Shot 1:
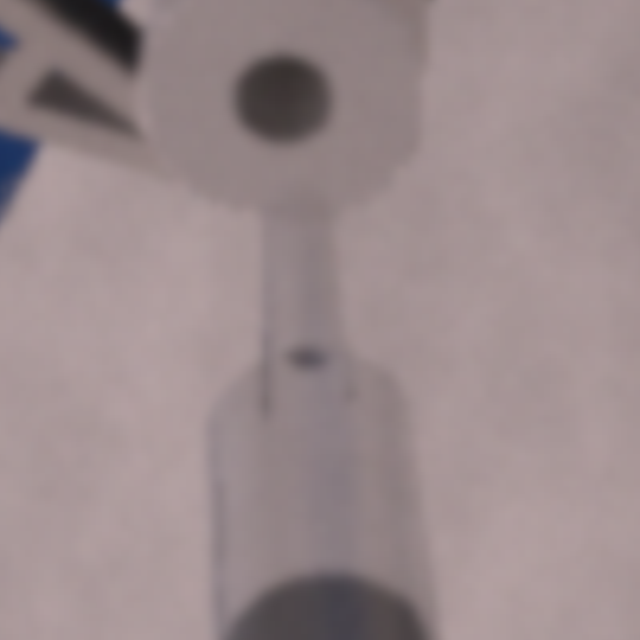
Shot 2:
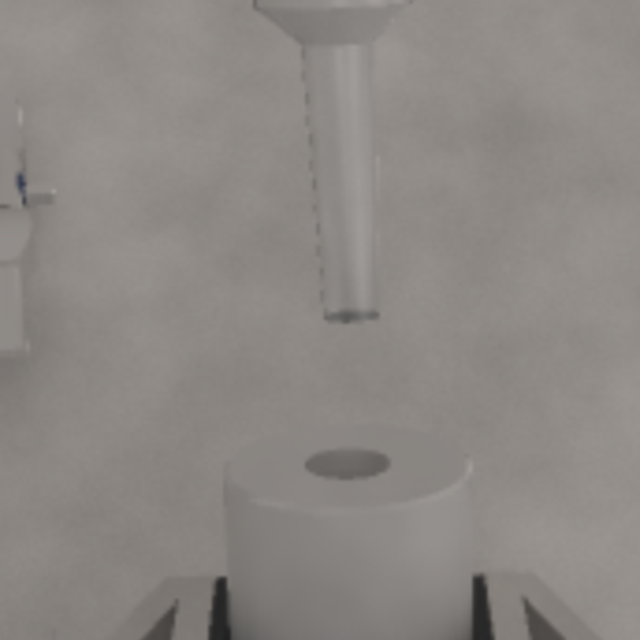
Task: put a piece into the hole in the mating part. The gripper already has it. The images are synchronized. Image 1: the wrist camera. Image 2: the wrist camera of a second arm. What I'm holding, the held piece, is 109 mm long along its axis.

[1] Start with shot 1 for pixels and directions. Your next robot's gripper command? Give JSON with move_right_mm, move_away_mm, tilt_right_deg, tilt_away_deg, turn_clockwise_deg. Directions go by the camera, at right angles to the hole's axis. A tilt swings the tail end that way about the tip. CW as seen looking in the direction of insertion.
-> {"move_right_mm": -1.3, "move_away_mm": -1.6, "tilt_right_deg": -4, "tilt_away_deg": 0, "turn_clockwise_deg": 0}
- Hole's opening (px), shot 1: [283, 100]
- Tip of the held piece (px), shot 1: [296, 212]
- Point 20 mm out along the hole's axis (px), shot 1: [274, 257]
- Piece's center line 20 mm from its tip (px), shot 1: [308, 387]
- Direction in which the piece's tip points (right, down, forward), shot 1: [-0.06, -0.63, 0.77]
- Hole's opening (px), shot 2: [347, 463]
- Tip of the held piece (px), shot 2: [352, 316]
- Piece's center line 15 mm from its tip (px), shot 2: [342, 131]
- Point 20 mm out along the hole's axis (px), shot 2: [343, 225]
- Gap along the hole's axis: 12.0 mm
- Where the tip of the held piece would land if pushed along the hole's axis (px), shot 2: [354, 455]
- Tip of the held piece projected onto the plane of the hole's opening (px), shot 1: [301, 121]
